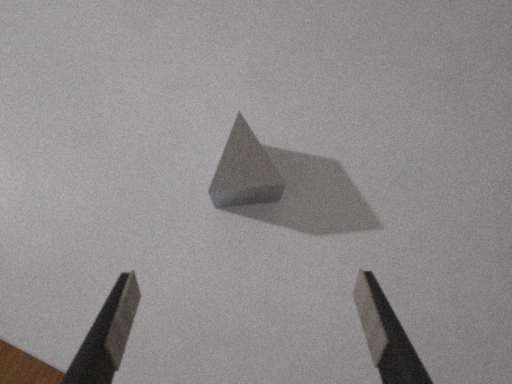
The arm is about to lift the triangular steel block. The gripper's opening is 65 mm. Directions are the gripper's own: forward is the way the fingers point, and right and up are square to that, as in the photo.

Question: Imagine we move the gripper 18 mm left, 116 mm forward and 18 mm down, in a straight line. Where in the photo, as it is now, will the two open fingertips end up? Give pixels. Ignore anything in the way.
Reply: (163, 149) and (271, 150)

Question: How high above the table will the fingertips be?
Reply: 24 mm

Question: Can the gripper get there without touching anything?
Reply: No

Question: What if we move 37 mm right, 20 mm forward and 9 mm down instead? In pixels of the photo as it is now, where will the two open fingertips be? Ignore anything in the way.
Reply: (259, 254) and (436, 254)
